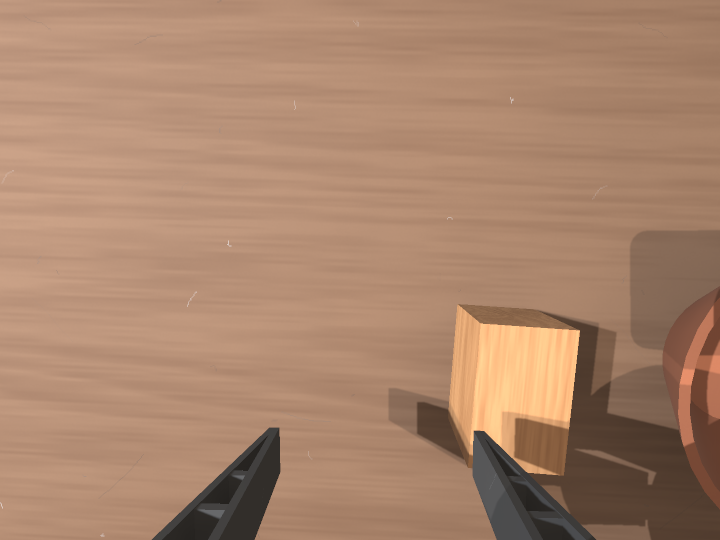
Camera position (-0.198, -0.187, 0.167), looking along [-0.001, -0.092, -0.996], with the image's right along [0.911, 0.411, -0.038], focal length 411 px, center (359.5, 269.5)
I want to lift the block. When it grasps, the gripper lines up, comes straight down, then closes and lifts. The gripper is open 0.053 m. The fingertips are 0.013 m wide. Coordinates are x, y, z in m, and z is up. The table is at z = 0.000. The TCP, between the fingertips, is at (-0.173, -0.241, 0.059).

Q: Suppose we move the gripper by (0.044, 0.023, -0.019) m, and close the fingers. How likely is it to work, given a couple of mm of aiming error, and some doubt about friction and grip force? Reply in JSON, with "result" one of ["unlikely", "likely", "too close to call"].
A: {"result": "unlikely"}

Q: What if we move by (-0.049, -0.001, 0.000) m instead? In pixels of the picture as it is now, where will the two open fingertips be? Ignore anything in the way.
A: (118, 380) and (309, 382)
